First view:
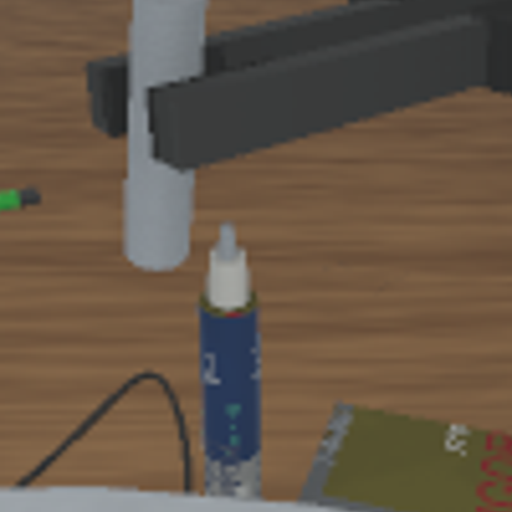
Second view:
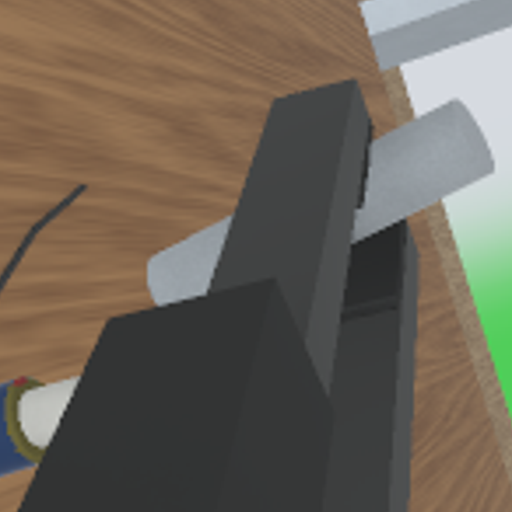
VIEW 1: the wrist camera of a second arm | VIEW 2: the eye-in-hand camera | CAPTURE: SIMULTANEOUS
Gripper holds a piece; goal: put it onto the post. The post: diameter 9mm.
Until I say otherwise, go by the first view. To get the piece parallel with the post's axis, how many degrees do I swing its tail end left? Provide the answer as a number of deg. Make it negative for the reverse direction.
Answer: 5
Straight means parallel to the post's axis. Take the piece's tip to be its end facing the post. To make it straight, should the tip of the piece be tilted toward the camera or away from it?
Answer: The tip should be tilted 8° toward the camera.
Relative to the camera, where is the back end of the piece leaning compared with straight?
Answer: Toward the camera
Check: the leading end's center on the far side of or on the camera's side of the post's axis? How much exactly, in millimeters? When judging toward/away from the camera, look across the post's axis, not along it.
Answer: 12.8 mm to the camera's side
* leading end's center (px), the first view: [156, 251]
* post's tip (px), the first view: [226, 225]
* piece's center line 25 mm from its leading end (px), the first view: [161, 146]
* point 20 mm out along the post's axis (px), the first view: [224, 140]
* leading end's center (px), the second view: [171, 291]
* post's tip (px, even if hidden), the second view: [145, 383]
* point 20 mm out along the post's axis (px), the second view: [266, 344]
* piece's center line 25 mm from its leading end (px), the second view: [298, 225]
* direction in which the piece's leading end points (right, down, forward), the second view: [-0.88, 0.44, 0.19]
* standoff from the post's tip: 1.5 mm
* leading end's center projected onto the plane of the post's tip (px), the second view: [163, 293]
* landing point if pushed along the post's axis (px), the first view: [156, 257]
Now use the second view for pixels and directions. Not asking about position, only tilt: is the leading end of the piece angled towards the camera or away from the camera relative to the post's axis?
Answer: away
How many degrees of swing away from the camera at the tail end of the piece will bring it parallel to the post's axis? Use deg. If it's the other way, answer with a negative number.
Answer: 5
